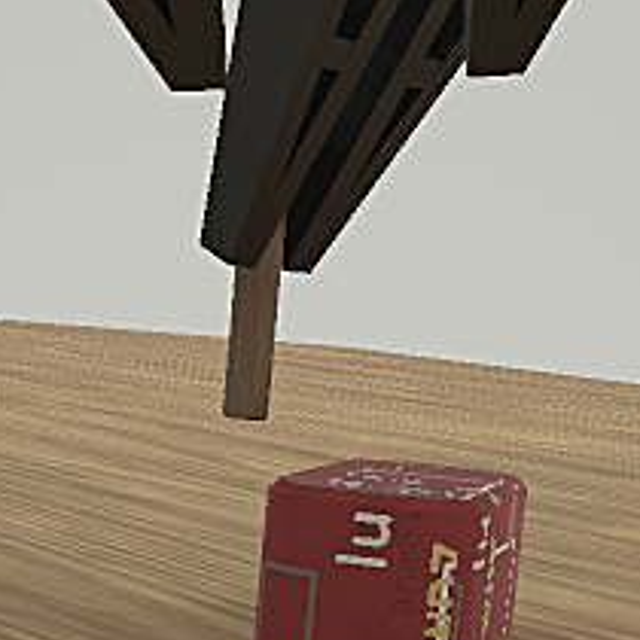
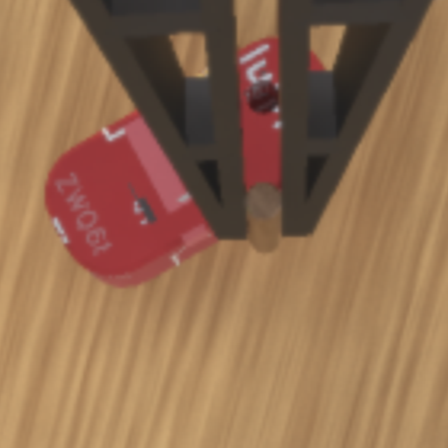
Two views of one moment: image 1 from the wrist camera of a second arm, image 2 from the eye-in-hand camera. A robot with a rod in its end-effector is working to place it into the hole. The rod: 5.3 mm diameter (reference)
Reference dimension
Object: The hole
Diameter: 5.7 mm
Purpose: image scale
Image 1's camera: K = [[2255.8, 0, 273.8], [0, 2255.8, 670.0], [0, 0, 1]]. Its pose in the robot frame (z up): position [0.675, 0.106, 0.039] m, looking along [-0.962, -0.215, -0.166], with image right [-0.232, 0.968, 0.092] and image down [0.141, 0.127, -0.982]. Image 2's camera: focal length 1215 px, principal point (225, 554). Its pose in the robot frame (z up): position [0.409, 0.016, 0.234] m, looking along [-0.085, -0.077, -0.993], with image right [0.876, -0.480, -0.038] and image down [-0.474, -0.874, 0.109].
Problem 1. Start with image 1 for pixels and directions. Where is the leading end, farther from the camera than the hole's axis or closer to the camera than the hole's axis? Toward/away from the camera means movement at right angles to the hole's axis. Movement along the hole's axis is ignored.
farther

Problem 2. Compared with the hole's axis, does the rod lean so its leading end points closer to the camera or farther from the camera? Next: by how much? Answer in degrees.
0°
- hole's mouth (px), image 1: (406, 488)
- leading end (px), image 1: (244, 418)
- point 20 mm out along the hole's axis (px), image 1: (425, 302)
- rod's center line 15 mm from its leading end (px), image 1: (256, 286)
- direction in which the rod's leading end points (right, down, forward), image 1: [-0.09, 0.98, 0.17]
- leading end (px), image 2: (265, 238)
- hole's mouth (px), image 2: (263, 97)
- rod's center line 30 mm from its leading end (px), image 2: (263, 207)
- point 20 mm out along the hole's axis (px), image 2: (262, 62)
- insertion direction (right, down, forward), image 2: [0.04, -0.11, 0.99]
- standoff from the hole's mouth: 5.0 mm
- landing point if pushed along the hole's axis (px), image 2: (265, 242)
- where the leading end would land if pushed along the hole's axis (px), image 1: (240, 461)
